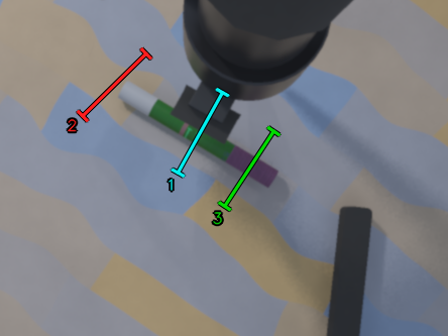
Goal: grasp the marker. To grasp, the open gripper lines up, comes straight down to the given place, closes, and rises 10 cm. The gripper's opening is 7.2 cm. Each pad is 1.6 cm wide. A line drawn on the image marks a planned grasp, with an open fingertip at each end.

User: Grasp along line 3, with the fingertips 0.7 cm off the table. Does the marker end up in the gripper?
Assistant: Yes.
